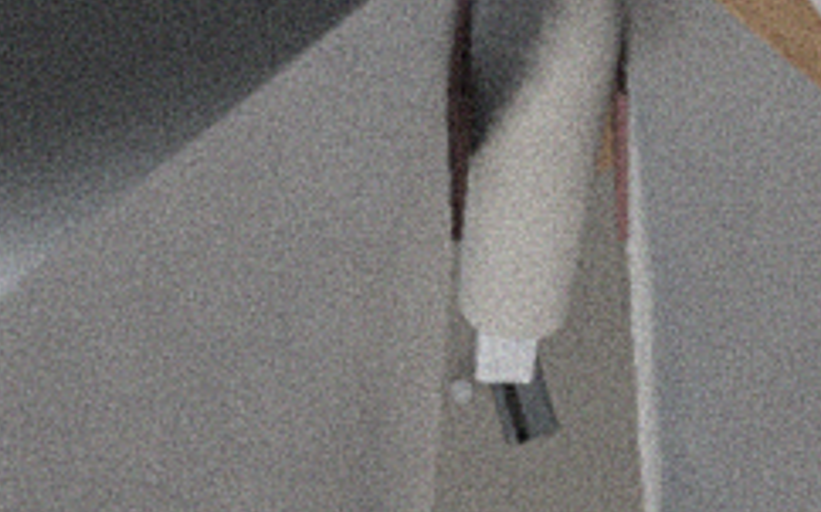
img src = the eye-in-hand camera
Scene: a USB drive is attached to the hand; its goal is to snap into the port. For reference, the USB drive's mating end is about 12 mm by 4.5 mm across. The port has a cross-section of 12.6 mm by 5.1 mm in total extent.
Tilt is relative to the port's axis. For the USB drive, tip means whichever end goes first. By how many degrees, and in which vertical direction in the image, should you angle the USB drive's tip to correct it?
16° up
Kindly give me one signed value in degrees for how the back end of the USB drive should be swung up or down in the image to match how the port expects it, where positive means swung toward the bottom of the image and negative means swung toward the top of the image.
+16°
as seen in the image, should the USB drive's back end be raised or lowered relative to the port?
it should be lowered.
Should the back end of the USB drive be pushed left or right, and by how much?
Left, 7°
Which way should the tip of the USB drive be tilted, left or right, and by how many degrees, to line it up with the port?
Right, 7 degrees
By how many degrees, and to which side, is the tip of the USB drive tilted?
7° to the left
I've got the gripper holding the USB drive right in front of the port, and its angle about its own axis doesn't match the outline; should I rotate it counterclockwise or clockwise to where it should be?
Rotate it 17° counterclockwise.
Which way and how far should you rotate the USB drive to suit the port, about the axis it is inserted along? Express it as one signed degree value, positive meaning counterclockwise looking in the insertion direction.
+17°
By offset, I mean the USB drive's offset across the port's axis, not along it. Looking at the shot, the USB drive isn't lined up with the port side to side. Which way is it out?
Right
